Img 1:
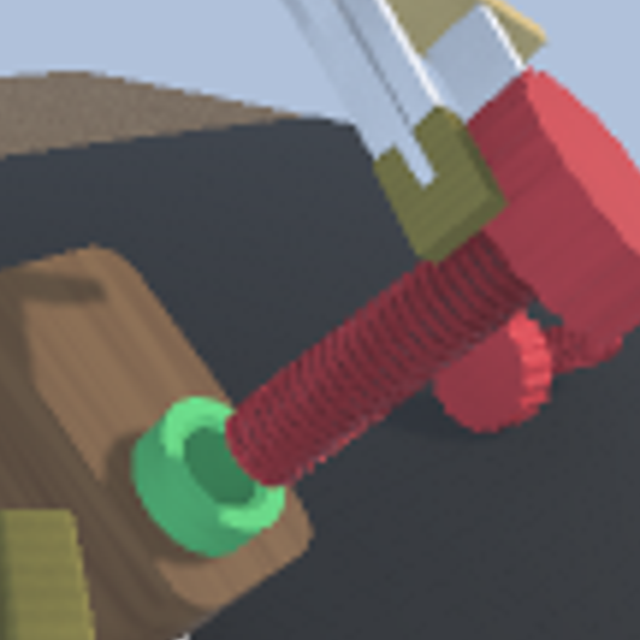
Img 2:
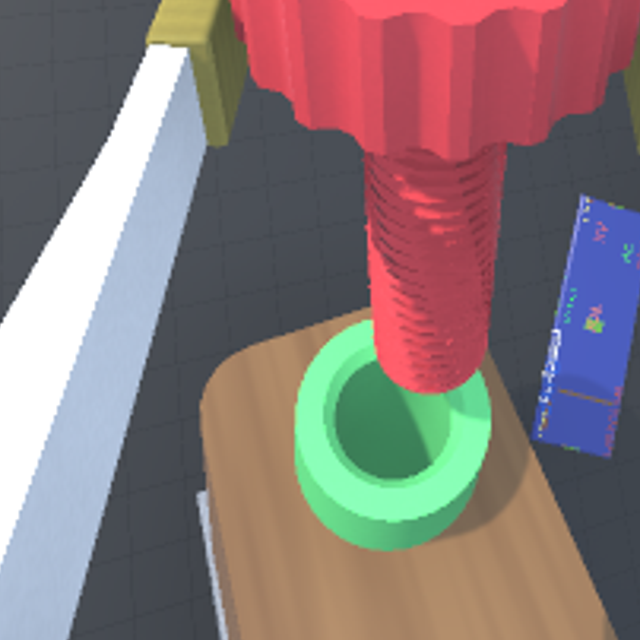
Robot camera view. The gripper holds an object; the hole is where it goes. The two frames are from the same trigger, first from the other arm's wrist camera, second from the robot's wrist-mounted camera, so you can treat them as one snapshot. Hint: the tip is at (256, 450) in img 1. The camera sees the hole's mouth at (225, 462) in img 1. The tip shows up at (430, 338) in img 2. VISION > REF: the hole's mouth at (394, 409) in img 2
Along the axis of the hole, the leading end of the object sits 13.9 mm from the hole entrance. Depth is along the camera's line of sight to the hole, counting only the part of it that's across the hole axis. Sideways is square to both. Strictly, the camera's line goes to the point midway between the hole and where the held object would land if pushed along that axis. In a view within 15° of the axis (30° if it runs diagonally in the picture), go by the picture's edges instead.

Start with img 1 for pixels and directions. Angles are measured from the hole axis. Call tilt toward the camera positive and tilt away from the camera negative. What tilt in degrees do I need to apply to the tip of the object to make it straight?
-5°
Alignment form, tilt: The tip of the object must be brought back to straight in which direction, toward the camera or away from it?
The tip must be brought back 5° away from the camera.
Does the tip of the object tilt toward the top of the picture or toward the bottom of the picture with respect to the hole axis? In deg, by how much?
Up, 3°
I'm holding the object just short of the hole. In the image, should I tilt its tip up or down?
Down
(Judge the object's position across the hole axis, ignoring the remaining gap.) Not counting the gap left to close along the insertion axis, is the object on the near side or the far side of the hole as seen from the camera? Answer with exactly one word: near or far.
near
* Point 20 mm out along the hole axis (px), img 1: (282, 414)
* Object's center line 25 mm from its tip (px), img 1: (340, 386)
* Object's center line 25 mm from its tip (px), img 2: (432, 252)
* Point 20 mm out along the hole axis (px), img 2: (404, 350)
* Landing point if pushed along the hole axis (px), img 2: (422, 379)
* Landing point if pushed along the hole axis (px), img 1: (217, 483)
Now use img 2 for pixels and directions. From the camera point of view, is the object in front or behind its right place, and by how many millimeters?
Behind, 6.1 mm
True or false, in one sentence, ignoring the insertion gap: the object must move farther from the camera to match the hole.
False, it must not move farther from the camera.
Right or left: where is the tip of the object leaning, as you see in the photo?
right
